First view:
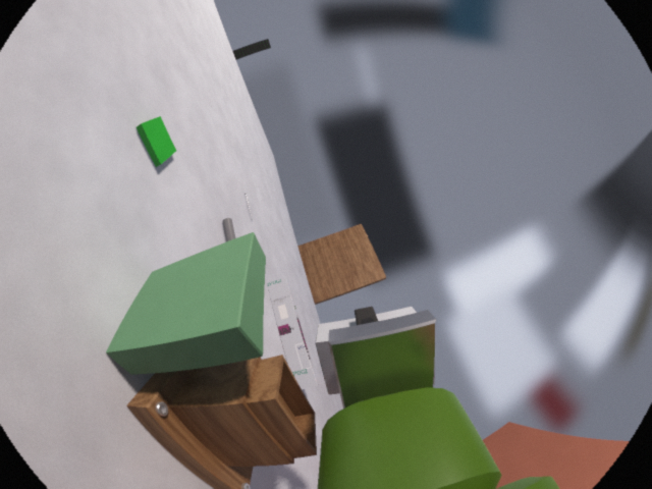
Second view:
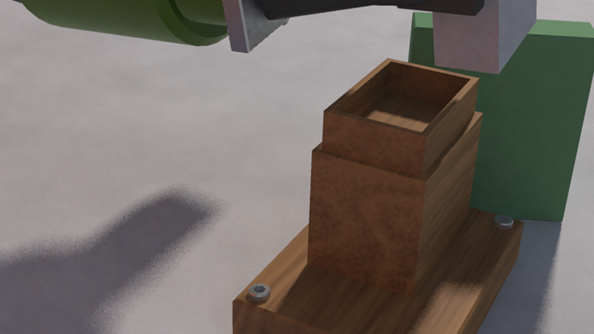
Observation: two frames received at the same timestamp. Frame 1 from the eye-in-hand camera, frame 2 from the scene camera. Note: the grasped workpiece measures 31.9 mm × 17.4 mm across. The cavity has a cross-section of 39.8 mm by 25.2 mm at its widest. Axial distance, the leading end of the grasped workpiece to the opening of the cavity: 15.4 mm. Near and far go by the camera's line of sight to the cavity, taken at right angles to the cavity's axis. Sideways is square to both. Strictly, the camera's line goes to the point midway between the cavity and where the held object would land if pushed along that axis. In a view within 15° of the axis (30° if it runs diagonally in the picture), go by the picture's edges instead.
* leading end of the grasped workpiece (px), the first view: [323, 360]
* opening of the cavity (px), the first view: [299, 407]
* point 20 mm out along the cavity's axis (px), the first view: [342, 396]
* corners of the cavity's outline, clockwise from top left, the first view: [283, 360], [313, 412], [315, 450], [277, 398]
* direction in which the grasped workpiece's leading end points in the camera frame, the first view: [-0.98, 0.18, 0.08]
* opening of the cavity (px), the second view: [405, 93]
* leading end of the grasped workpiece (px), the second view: [487, 44]
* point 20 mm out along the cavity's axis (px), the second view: [411, 25]
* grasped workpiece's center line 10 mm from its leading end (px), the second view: [486, 9]
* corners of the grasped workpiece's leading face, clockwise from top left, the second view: [477, 17], [534, 23], [497, 74], [436, 66]
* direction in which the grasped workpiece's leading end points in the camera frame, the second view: [0.12, 0.83, 0.55]
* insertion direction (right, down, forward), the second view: [-0.03, 0.87, 0.49]
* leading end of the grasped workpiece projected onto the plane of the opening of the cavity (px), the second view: [479, 95]
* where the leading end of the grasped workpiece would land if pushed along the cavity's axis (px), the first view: [293, 368]
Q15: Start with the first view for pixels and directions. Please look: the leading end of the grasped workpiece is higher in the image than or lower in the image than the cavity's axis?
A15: higher
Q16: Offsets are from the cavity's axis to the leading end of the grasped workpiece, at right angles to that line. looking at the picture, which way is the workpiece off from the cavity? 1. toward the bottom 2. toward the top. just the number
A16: 2
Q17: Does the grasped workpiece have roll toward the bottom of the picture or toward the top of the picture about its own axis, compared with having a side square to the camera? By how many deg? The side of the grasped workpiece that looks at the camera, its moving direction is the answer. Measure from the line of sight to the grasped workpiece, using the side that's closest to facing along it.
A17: 36 deg down
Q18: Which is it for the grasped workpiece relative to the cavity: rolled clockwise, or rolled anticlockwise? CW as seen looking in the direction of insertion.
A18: clockwise
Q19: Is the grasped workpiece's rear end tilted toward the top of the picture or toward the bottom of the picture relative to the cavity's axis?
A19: down
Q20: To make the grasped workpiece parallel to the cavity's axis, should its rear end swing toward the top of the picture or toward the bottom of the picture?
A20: up
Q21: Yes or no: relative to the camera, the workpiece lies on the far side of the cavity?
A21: Yes
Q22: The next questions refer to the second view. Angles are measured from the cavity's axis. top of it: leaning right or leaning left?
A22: left
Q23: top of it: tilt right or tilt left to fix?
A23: right
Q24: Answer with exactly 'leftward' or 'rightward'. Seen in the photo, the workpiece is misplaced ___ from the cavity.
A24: rightward
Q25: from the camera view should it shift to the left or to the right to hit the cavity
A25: to the left
